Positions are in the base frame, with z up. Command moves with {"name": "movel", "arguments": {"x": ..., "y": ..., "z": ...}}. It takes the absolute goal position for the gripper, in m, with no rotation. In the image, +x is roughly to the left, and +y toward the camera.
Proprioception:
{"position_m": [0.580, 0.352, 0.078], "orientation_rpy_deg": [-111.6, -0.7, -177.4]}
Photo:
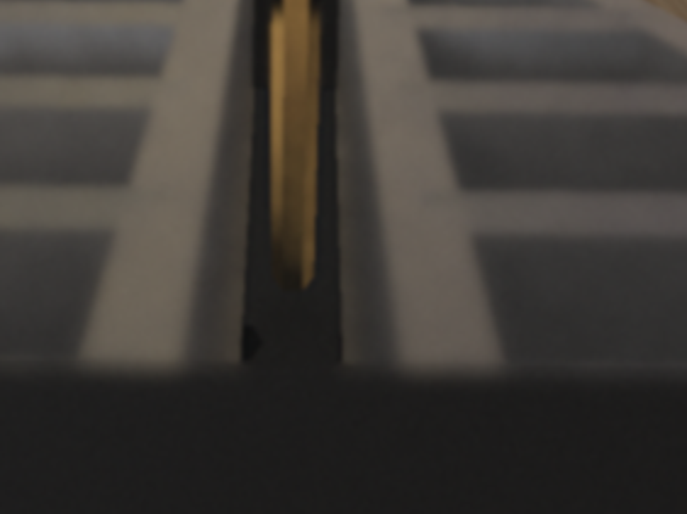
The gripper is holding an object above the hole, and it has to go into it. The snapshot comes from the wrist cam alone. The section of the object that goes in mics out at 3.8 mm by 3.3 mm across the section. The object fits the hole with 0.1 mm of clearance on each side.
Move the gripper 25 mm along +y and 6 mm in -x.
{"name": "movel", "arguments": {"x": 0.574, "y": 0.377, "z": 0.078}}

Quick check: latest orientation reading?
[-111.6, -0.7, -177.4]

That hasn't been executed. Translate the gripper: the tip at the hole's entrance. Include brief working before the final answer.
Now at [0.580, 0.352, 0.078]
Move by [0.004, 0.004, -0.004]
x: 0.580 + 0.004 = 0.584
y: 0.352 + 0.004 = 0.356
z: 0.078 - 0.004 = 0.074
Final answer: {"name": "movel", "arguments": {"x": 0.584, "y": 0.356, "z": 0.074}}
